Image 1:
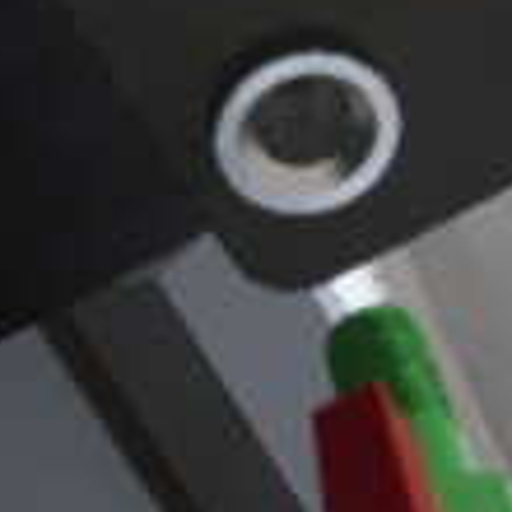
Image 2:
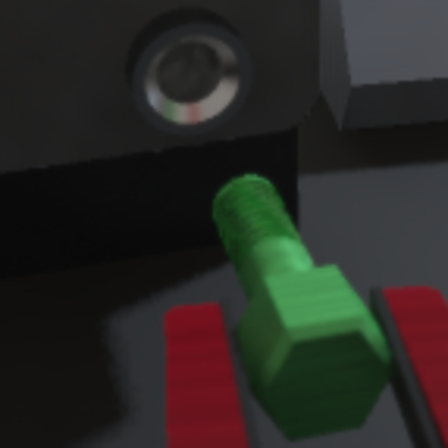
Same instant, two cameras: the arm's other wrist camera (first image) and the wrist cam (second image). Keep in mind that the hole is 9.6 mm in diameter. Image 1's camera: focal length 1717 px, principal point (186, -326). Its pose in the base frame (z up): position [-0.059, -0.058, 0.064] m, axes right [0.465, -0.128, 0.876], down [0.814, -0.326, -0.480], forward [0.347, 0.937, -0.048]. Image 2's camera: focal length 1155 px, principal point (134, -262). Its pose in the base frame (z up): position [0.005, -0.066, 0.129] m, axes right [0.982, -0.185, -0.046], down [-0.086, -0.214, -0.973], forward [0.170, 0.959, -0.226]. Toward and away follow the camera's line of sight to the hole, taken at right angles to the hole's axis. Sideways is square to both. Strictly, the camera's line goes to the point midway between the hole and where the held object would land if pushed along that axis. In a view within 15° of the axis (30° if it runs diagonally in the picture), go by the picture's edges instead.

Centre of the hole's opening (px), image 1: (308, 134)
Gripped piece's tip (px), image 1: (373, 342)
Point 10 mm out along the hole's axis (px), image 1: (330, 201)
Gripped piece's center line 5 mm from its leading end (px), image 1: (388, 389)
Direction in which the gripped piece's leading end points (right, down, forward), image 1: [-0.13, -0.33, 0.94]
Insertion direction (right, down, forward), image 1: [-0.13, -0.33, 0.94]
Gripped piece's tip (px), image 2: (244, 204)
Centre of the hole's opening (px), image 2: (193, 79)
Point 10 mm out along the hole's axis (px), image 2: (211, 117)
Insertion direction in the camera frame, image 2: [-0.18, -0.21, 0.96]
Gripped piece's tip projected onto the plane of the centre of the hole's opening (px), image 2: (188, 81)
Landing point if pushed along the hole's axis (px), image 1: (302, 130)
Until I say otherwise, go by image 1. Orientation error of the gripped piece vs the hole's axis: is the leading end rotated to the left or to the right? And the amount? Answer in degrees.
0°
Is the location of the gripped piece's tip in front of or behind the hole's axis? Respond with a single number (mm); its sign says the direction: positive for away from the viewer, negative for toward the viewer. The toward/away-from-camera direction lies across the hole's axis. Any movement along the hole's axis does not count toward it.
-1
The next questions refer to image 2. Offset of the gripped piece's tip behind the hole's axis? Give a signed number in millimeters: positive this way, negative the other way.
0
